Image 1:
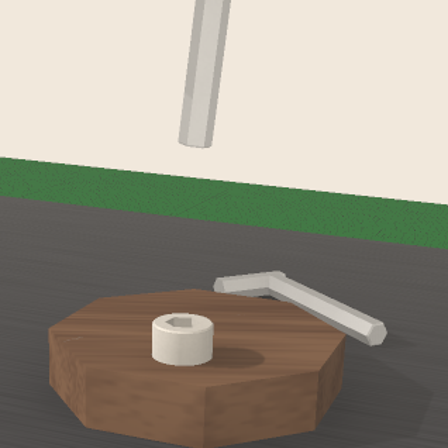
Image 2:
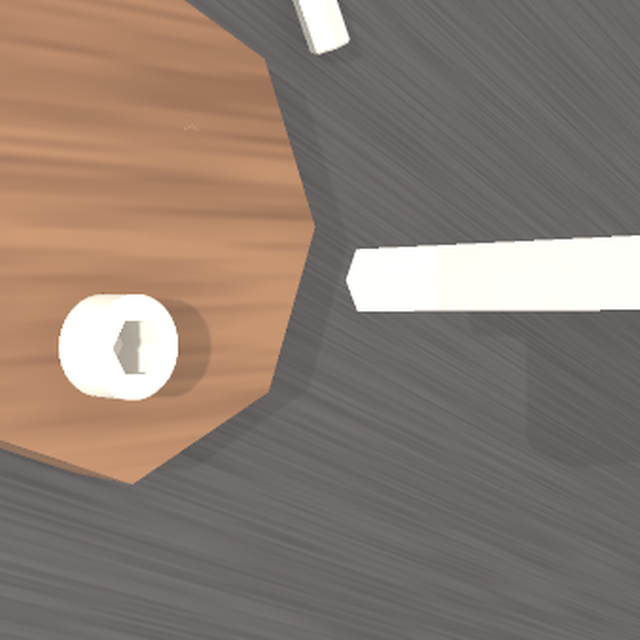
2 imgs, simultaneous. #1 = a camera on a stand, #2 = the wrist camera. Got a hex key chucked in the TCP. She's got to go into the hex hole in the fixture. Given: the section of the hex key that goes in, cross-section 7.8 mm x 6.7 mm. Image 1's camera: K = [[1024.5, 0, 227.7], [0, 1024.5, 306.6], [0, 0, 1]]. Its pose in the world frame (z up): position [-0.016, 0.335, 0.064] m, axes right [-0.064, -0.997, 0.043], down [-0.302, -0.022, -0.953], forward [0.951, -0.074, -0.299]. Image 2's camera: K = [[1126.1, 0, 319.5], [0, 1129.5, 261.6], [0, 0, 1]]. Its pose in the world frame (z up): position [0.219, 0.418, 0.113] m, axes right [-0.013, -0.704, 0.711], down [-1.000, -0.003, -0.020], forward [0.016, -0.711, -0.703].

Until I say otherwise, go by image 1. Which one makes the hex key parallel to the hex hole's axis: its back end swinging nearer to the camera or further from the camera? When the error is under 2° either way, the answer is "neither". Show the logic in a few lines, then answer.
If it were straight, the hex key would be seen about 81° from end-on
It's seen about 82° from end-on
Its back end leans 82 - 81 = 1° further from the camera, so its tip points nearer to the camera
=> neither

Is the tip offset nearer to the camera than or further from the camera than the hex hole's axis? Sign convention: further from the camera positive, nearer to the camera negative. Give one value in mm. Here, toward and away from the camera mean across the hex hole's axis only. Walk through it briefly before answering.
Image 1: tip at (194, 145), hex hole at (183, 322)
Image 2: tip at (364, 280), hex hole at (138, 347)
Let g be the gap along the axis, d the offset away from image 1's camera, and s the offset to the right in image 1
s ≈ 1.4 mm
In image 1 it looks 40.5 mm out along the axis: 0.95 g + 0.31 d = 40.5
In image 2 it looks -8.7 mm across the axis (down is positive): -1.0 d - 0.06 s = -8.7
Solving: g = 39.8 mm, d = 8.6 mm
=> +8.6

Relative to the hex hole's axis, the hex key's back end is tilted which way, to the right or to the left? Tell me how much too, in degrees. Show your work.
Tip at (194, 145)
30 mm back along its center line: (211, 10)
If it were straight, that would be at (199, 9)
The difference has a component of 12.8 px to the right
At about 4.53 px/mm, that's 12.8 / 4.53 = 2.8 mm
Its back end leans asin(2.8 / 30) = 5° that way, so its tip points to the left
=> Right, 5°
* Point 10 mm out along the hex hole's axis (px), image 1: (184, 280)
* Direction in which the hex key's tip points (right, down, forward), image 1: [-0.14, 0.95, 0.28]
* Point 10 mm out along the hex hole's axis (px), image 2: (184, 349)
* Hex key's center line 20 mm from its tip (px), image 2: (525, 275)
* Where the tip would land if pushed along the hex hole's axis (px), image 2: (147, 282)
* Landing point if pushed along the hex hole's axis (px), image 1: (189, 311)

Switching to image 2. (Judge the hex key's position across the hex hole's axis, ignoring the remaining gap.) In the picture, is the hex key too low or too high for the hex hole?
It's too high in the picture.

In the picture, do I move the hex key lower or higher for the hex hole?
Move it lower in the picture.
